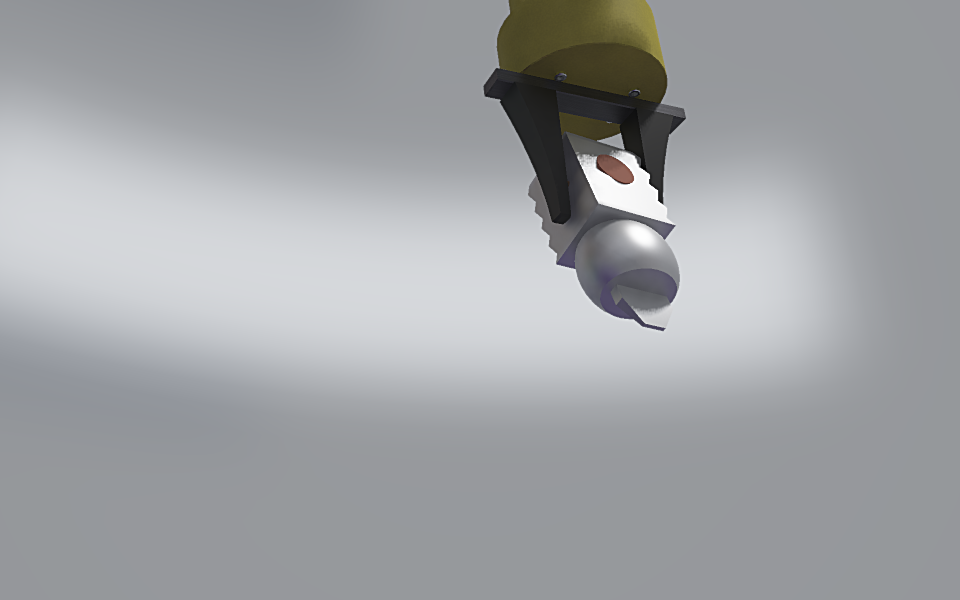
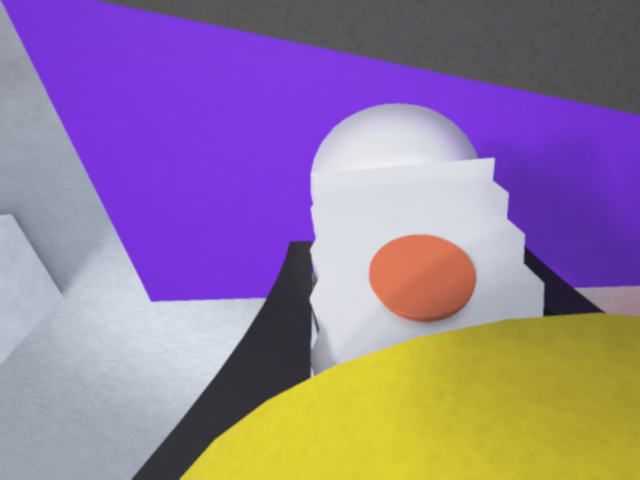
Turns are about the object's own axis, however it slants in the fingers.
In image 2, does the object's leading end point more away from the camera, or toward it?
Away
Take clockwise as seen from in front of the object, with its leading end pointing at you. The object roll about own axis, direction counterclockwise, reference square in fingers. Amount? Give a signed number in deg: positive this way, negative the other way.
-6
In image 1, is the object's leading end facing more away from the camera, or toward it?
Toward
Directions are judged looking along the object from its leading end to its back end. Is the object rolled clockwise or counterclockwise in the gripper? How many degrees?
6° clockwise
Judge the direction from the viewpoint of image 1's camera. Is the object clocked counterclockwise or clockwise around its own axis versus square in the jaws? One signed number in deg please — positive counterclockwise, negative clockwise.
-6
